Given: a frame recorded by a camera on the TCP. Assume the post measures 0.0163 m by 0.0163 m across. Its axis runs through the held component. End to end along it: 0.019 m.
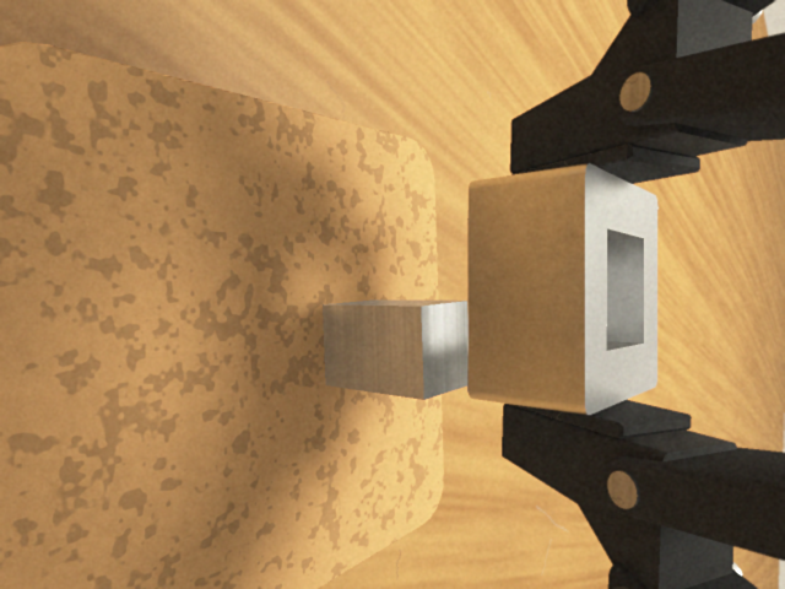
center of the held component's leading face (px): (518, 290)
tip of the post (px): (449, 347)
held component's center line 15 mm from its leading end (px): (602, 290)
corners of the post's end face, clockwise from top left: (421, 306), (471, 300), (474, 383), (424, 400)
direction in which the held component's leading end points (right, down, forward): [-0.77, 0.00, 0.64]
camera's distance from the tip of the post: 10.5 cm
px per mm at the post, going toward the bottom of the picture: 5.5
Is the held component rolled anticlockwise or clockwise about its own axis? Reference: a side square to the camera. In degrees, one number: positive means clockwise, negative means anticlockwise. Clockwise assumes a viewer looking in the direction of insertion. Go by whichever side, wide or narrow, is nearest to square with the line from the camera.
1
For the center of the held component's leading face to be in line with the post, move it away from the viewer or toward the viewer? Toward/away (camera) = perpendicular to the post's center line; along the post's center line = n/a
toward
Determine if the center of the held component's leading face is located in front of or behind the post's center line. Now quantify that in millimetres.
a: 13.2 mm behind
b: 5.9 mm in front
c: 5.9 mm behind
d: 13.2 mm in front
c
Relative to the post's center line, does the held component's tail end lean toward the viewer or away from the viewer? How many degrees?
0°
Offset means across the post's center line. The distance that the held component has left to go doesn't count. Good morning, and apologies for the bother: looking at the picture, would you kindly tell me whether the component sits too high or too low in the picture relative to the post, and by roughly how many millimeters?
Too high, by 10.7 mm
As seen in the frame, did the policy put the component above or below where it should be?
Above
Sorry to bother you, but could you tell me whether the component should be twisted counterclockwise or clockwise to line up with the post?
Counterclockwise
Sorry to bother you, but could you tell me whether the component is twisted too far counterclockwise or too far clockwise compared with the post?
Clockwise
